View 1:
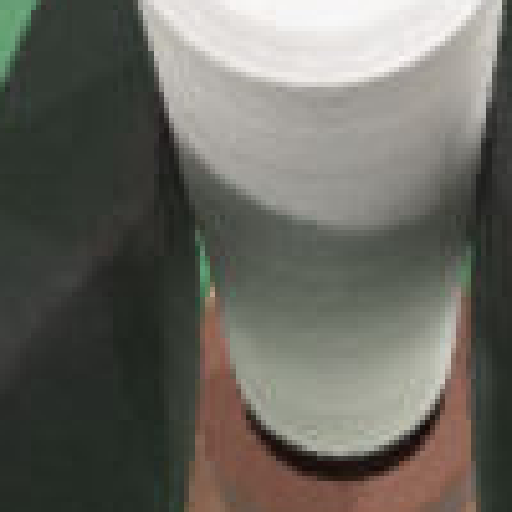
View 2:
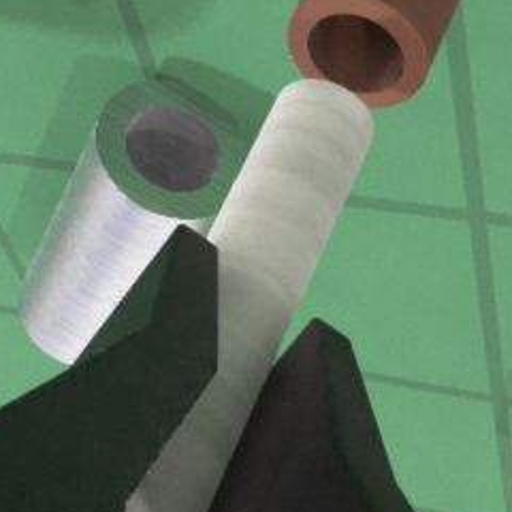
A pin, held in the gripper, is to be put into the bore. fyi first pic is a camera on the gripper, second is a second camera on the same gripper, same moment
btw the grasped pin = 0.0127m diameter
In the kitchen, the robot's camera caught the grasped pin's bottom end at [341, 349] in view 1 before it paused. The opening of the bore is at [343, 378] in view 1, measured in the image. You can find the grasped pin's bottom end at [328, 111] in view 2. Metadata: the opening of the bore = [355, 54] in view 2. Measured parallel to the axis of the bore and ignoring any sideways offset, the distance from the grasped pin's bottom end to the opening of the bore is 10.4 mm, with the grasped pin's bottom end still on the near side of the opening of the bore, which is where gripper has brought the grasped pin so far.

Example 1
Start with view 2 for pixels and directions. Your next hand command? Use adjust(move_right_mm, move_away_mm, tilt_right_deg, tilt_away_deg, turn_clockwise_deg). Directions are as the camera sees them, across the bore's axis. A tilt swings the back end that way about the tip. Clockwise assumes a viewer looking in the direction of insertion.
adjust(0.0, 0.1, 0, 0, 0)
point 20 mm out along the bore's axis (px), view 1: [340, 317]
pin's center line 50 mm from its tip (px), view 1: [330, 138]
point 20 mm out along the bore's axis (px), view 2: [301, 167]
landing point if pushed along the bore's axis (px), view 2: [355, 54]
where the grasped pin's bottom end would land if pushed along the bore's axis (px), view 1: [343, 379]

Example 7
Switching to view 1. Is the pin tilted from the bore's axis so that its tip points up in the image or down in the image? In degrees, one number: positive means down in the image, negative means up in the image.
0
